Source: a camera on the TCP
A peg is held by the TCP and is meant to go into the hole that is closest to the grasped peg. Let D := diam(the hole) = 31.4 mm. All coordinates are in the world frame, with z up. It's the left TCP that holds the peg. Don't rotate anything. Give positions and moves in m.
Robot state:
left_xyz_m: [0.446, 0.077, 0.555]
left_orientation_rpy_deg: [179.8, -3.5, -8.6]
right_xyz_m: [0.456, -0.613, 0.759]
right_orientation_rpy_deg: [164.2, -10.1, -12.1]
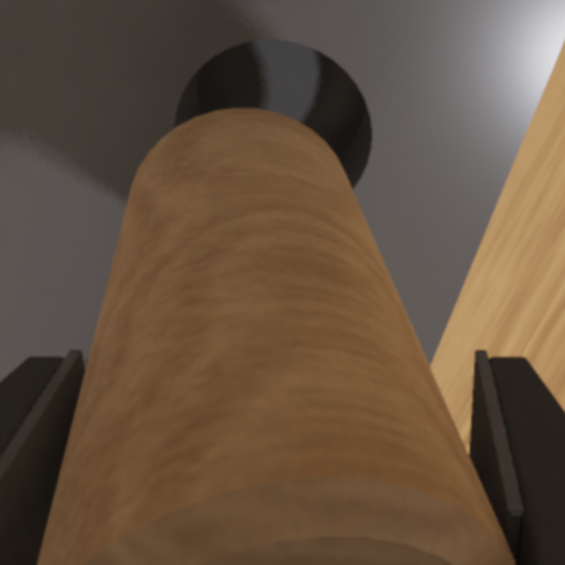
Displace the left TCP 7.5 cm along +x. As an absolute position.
[0.521, 0.077, 0.555]
